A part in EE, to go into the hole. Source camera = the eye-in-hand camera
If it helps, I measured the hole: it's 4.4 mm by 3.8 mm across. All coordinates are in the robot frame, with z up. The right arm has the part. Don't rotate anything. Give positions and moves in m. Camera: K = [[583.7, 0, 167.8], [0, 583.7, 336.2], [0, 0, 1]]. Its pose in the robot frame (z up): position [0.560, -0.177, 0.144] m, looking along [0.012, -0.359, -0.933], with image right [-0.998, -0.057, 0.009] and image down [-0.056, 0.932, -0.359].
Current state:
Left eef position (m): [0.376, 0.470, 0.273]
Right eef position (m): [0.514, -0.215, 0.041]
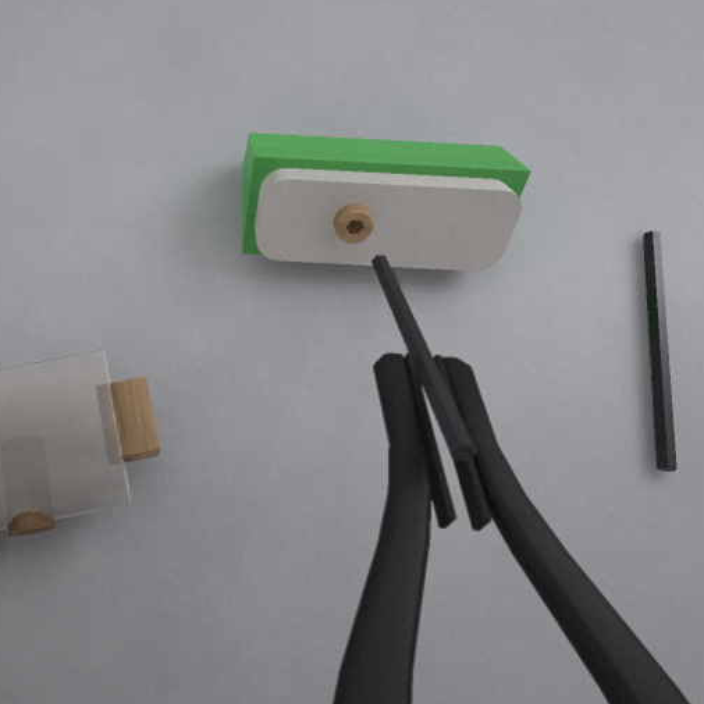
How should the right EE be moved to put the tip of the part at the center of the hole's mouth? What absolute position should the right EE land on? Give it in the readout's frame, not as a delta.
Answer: [0.520, -0.223, 0.044]
